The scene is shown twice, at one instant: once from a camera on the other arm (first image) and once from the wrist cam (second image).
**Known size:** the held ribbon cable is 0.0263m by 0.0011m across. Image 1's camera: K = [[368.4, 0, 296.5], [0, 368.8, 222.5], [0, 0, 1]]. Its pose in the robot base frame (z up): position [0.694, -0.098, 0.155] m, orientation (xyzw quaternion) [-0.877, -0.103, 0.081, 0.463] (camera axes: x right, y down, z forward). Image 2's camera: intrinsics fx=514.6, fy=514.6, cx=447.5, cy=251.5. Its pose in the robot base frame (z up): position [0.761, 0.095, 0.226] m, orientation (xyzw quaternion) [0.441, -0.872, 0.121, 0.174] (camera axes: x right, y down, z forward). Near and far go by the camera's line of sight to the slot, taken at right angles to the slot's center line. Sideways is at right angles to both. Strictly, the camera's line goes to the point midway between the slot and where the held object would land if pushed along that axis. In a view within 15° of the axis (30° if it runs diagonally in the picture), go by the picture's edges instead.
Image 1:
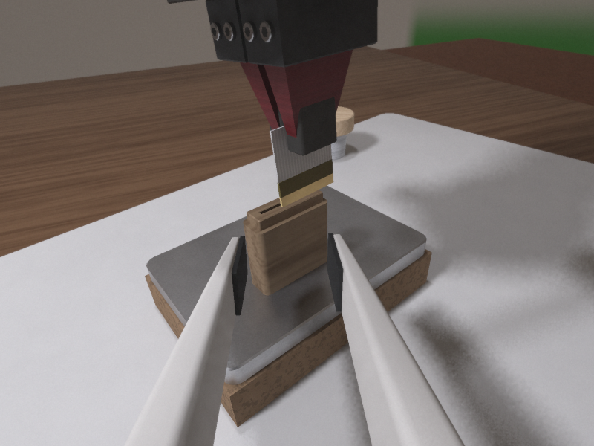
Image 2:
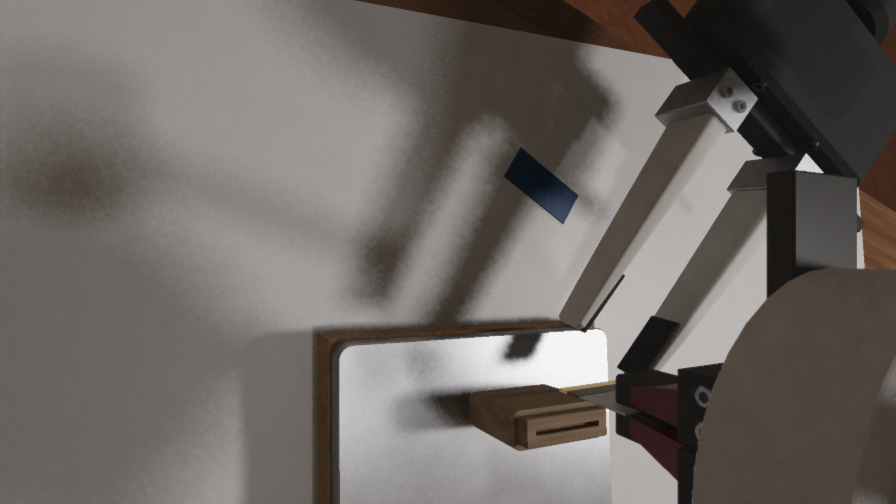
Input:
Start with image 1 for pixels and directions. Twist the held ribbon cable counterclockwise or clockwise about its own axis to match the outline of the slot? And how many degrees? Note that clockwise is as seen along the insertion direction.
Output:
Clockwise, 1°
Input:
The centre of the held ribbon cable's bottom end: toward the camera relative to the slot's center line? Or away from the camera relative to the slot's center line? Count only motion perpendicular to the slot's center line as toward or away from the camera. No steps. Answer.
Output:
Toward
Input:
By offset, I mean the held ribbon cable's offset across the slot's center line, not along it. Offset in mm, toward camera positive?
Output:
14.2 mm
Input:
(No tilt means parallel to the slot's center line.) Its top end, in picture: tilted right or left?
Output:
left
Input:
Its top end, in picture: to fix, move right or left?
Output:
right
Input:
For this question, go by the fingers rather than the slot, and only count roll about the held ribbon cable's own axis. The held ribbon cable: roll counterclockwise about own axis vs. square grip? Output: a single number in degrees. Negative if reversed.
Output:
0
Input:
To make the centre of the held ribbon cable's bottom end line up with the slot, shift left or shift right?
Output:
Left
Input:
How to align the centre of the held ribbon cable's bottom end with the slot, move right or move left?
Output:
Left
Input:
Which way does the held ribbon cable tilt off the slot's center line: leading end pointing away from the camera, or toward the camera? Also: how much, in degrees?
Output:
Toward, 1°
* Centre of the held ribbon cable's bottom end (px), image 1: (308, 193)
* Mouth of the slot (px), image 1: (285, 201)
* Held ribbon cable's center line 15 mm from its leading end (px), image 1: (304, 157)
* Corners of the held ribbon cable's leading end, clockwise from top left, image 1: (281, 206), (331, 181), (333, 182), (282, 207)
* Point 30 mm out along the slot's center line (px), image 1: (281, 135)
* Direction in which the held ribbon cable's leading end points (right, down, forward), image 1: [0.11, 0.84, 0.54]
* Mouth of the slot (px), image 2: (568, 428)
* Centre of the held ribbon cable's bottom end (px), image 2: (590, 385)
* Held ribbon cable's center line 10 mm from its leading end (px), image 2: (611, 392)
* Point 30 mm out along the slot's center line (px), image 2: (630, 453)
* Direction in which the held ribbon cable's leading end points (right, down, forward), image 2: [-0.44, 0.00, 0.90]
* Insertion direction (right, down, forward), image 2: [-0.41, 0.06, 0.91]
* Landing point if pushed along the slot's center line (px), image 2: (569, 379)
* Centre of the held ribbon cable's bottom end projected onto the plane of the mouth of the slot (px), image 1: (309, 217)
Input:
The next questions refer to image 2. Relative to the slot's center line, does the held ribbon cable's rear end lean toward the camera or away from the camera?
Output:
Away
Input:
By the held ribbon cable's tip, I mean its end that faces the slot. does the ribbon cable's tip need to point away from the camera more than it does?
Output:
yes
